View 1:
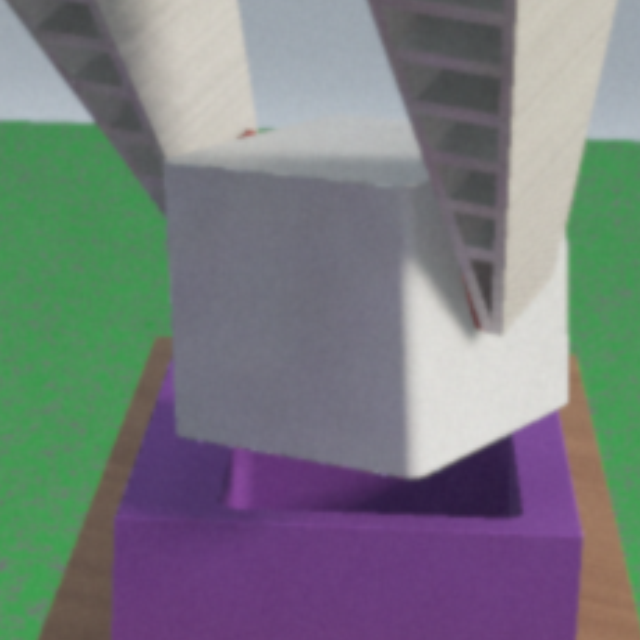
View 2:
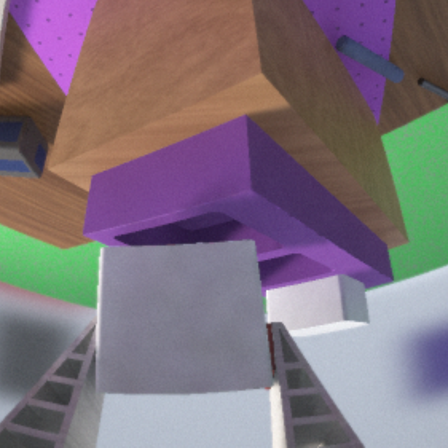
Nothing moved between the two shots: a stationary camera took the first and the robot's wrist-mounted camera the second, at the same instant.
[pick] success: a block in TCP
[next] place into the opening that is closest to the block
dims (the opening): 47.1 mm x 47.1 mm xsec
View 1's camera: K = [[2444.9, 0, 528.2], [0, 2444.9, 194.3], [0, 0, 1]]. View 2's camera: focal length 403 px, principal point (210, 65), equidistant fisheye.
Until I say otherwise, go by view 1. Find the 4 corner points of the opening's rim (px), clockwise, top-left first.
(238, 416), (512, 427), (524, 519), (216, 507)
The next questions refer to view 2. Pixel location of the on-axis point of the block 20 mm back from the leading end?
(185, 324)
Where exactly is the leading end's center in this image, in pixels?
(182, 267)
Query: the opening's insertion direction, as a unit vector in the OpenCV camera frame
[-0.01, -0.72, 0.70]
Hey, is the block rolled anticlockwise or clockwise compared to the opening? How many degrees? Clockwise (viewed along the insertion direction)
clockwise, 34 degrees
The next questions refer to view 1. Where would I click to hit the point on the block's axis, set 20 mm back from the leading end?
(371, 294)
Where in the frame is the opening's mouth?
(373, 465)
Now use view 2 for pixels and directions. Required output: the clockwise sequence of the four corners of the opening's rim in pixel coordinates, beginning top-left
(109, 237), (218, 210), (287, 247), (189, 268)
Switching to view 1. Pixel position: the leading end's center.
(375, 417)
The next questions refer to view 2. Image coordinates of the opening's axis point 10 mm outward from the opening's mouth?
(201, 270)
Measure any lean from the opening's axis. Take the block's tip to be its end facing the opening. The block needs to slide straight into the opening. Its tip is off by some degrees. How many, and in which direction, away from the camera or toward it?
2 degrees, away from the camera.
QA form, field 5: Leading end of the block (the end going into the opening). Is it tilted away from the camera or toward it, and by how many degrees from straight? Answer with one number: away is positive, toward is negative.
2°
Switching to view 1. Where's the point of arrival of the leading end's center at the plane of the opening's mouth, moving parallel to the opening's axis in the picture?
(372, 485)
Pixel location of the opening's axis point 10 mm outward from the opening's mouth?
(376, 406)
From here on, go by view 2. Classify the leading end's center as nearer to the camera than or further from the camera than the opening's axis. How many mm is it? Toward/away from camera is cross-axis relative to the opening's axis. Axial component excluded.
nearer, 8 mm
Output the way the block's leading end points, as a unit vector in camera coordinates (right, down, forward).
[-0.07, -0.69, 0.72]
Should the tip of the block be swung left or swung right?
It should be swung right.
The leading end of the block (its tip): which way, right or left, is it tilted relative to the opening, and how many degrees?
Left, 4°
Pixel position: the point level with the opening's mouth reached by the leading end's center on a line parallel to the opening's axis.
(183, 237)
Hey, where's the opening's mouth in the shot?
(201, 245)
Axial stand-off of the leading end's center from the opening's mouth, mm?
11 mm
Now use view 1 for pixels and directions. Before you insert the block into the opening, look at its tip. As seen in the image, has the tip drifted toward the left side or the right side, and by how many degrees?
The right side, 4 degrees
